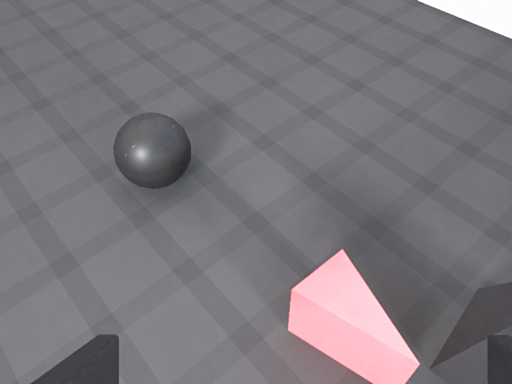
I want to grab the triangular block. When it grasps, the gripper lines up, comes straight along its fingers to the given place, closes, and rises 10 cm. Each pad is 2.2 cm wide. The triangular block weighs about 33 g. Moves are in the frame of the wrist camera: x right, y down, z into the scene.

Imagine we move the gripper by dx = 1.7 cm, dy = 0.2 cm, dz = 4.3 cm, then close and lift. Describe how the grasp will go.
The fingers miss it, and close on air.

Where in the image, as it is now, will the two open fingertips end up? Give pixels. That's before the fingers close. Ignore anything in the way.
(198, 331) and (470, 331)
